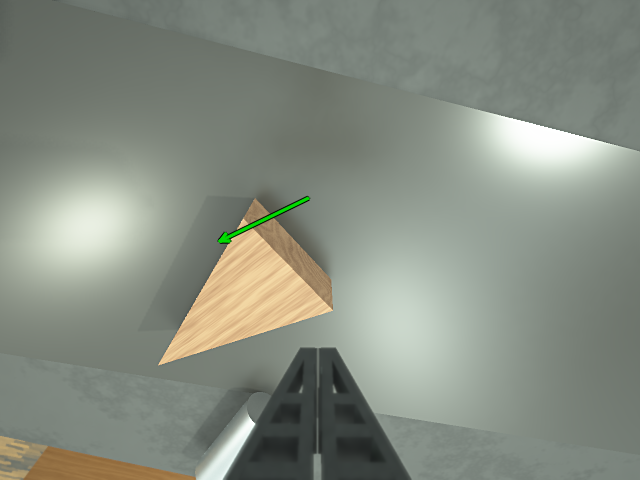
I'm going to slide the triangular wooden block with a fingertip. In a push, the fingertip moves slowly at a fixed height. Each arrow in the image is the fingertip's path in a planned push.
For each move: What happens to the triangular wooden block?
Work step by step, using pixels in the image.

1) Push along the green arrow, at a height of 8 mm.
Center of mass: [247, 287]
Path: [307, 198] to [220, 240]
Looking along the push, its line passes 31 mm right of the center of mass.
Pushing on the right turns it counterclockwise.
Answer: It slides, and turns counterclockwise by about 40° (seen from above).
